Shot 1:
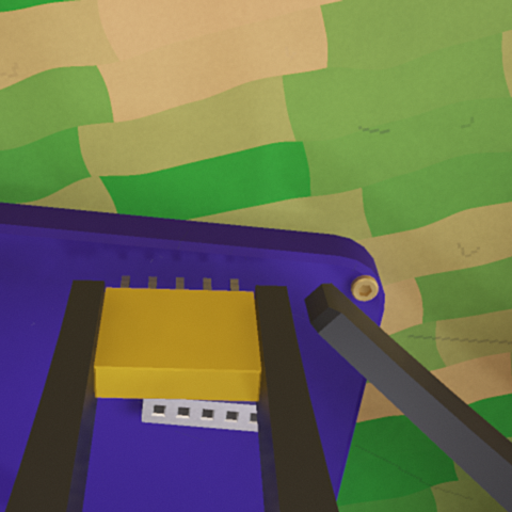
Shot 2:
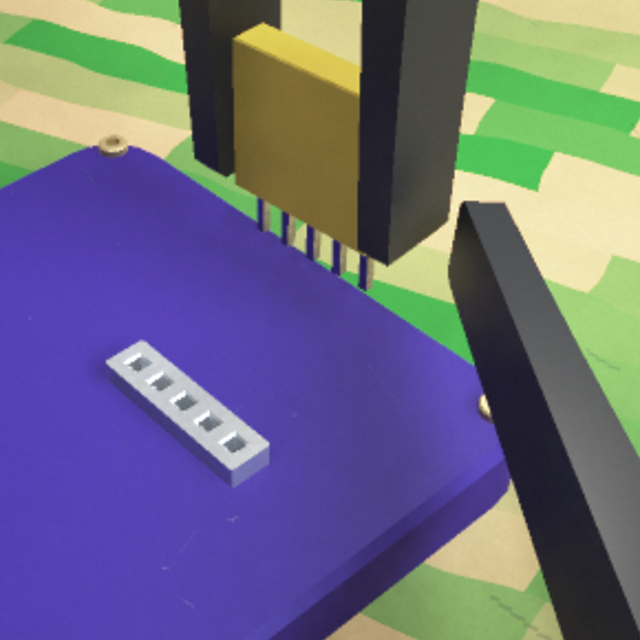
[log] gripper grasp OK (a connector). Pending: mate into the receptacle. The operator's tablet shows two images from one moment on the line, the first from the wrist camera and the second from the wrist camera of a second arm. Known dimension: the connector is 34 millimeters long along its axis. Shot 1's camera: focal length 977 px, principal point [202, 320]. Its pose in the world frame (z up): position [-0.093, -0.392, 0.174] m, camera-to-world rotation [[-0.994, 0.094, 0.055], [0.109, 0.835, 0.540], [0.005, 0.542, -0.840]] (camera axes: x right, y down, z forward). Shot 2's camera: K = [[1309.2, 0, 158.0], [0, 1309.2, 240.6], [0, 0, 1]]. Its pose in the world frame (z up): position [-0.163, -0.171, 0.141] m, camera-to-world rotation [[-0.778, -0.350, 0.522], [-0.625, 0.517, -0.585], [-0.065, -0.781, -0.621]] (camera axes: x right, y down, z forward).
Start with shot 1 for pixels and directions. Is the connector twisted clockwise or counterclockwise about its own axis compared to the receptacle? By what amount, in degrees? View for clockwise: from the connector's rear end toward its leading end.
4° counterclockwise

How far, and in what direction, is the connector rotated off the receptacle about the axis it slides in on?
4 degrees counterclockwise

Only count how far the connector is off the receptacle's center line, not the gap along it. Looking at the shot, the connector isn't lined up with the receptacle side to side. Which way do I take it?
Right

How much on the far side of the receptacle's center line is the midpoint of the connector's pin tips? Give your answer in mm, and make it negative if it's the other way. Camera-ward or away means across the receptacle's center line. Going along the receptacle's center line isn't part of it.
-33.2

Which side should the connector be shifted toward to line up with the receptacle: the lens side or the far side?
the far side
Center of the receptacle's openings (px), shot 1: [207, 414]
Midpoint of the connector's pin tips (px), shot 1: [180, 280]
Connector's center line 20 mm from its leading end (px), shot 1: [178, 338]
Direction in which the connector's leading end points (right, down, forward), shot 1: [-0.01, -0.53, 0.85]
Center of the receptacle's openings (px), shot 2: [184, 401]
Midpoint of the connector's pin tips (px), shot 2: [312, 257]
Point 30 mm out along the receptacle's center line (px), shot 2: [171, 226]
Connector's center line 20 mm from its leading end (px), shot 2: [316, 145]
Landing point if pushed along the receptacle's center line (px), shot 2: [312, 265]
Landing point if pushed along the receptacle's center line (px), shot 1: [180, 276]
